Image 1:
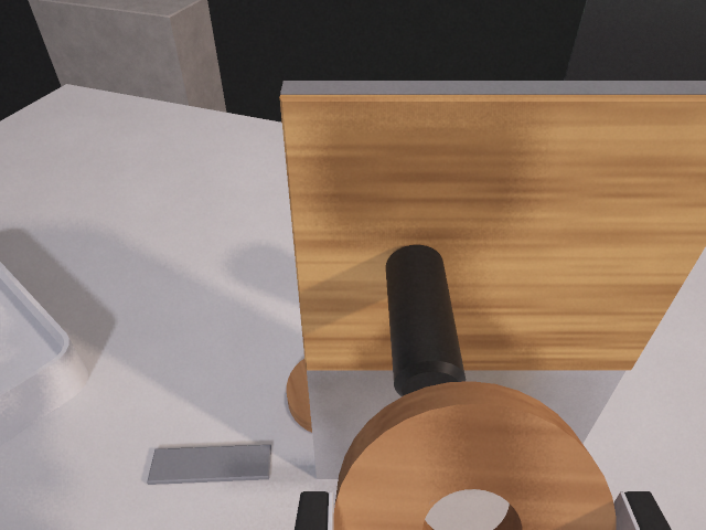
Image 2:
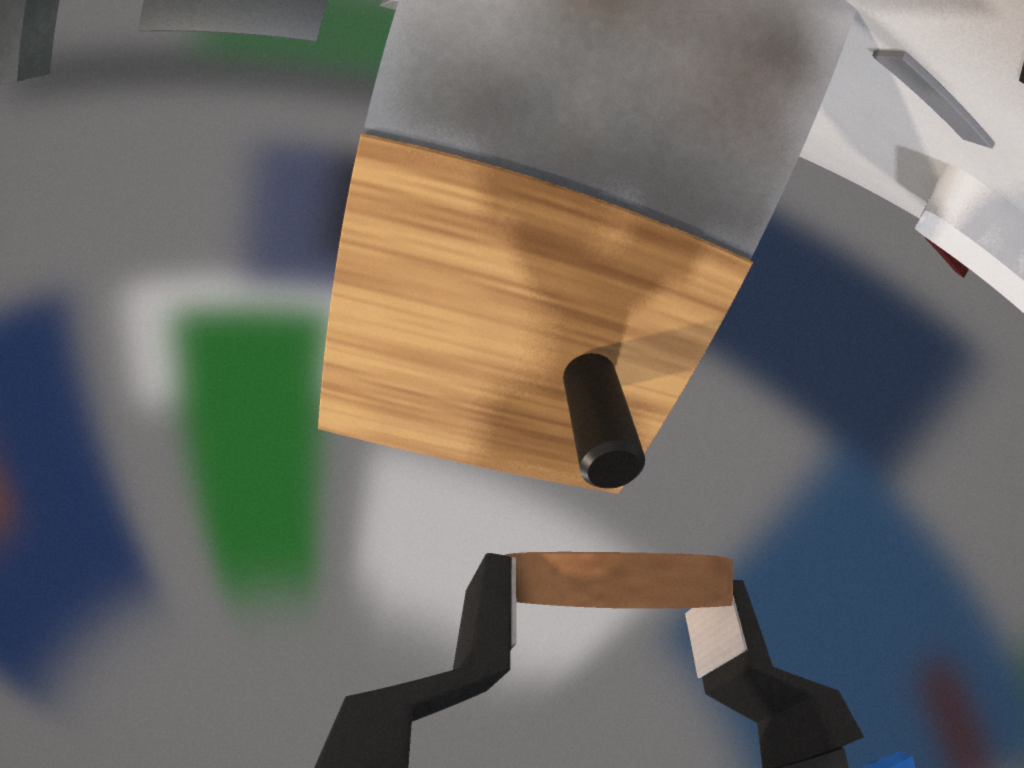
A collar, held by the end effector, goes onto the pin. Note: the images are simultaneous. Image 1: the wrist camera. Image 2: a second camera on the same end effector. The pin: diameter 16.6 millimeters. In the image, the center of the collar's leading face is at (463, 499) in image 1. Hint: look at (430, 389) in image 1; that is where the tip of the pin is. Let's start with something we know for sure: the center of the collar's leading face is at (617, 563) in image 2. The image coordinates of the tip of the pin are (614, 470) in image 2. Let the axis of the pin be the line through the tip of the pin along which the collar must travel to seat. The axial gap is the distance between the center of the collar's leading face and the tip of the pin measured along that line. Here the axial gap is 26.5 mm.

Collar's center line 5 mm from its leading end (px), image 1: (468, 517)
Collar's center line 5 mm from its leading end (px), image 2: (615, 586)
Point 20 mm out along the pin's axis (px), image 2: (629, 534)
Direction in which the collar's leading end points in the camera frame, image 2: [0.08, -0.91, 0.42]
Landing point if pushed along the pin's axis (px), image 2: (598, 474)
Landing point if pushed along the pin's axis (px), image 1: (445, 383)

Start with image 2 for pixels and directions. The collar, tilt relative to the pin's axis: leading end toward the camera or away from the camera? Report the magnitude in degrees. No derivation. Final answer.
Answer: 28.0 deg toward

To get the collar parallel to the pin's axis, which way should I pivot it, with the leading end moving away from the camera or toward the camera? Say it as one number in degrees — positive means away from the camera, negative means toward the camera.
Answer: 28.0

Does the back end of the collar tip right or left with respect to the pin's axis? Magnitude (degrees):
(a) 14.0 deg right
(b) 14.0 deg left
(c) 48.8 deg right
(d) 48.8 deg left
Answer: b

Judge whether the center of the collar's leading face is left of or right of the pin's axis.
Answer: Left

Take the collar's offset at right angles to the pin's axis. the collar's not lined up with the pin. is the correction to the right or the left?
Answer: to the right
